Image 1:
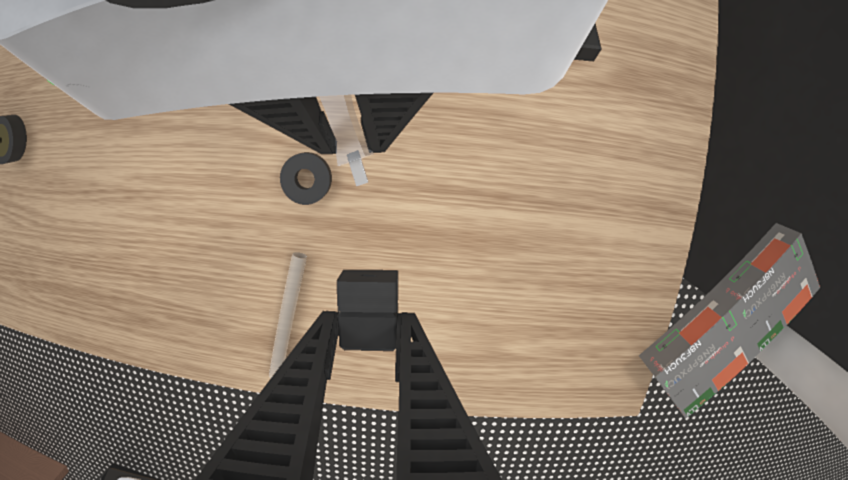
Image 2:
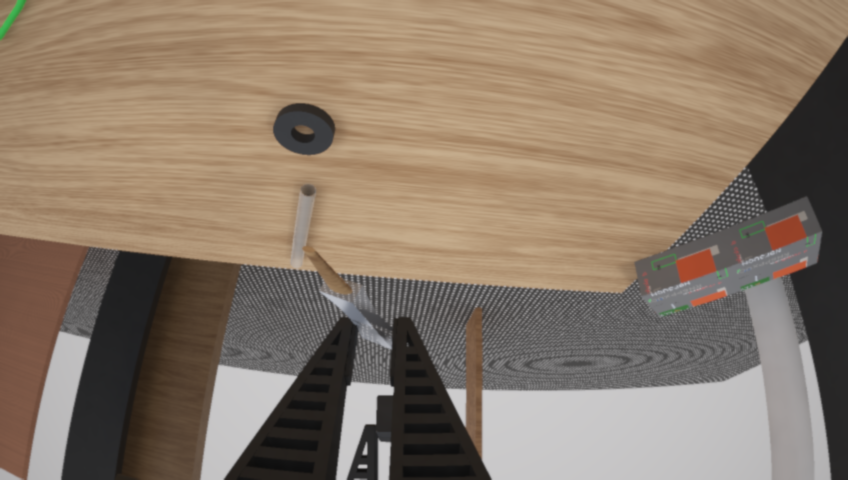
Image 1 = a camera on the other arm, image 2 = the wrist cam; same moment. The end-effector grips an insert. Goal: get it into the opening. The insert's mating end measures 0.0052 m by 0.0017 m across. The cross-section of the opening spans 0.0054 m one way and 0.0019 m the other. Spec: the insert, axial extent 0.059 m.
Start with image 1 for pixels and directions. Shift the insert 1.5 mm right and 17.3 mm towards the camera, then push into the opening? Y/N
No. Tilt the insert's back end 18° right and 3° towards the camera, pivoting on its leading end. Twist it 27° counterclockwise, as seen from its back end. Then make that move, and push it straight in.
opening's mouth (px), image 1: (368, 275)
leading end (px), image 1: (363, 184)
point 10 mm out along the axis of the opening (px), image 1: (368, 245)
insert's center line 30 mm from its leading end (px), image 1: (338, 103)
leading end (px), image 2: (389, 346)
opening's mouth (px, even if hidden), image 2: (400, 413)
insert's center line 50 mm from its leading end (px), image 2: (324, 269)
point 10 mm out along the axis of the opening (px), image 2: (399, 407)
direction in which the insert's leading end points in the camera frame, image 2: [0.28, 0.59, 0.76]
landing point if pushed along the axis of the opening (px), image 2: (392, 373)
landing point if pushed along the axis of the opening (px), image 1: (363, 263)

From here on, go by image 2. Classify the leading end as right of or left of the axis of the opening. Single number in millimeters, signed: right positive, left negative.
-1.6

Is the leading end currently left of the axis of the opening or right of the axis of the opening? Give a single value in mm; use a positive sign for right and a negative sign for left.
-1.6
